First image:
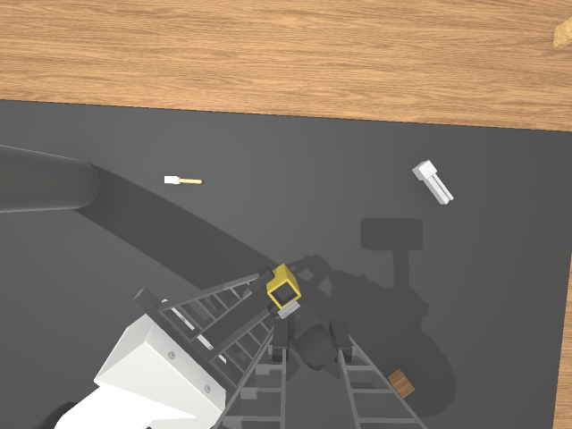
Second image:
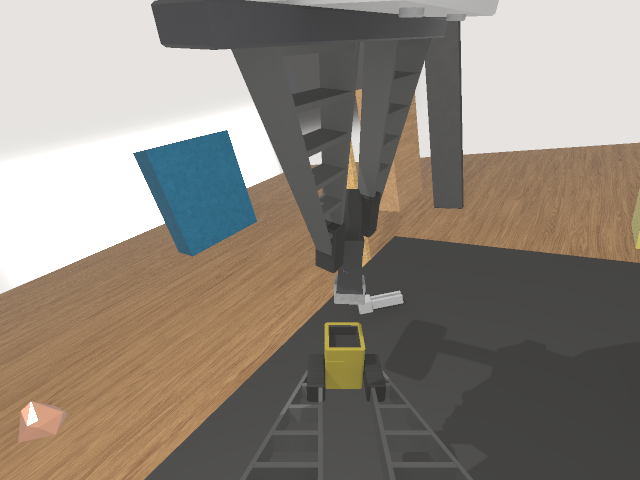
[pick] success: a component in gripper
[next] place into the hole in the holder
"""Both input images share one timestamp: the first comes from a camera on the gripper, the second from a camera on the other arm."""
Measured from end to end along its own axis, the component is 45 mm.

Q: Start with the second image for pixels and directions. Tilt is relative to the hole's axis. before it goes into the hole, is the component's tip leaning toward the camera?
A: yes

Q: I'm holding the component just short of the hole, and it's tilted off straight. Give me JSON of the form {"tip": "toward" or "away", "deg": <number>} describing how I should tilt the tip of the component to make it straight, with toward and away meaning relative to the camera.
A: {"tip": "away", "deg": 14}

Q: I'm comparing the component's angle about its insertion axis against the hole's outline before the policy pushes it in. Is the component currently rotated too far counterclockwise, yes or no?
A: No.

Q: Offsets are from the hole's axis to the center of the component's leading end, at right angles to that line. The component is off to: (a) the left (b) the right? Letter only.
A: b

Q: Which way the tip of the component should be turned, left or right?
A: It should be turned to the left.

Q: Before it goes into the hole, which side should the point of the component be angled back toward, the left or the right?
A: It should be angled back toward the left.

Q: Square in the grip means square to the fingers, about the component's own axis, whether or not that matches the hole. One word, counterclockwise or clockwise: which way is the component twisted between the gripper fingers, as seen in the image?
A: counterclockwise

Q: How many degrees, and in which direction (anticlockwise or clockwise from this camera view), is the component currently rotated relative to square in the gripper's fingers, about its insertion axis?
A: 32°, anticlockwise

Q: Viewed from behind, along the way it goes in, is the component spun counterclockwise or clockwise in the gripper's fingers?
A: counterclockwise

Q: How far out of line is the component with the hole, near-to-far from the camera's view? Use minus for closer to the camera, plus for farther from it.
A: +1.0 mm

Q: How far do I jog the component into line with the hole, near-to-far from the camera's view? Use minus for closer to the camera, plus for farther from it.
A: -1.0 mm

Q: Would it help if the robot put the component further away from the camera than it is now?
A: No
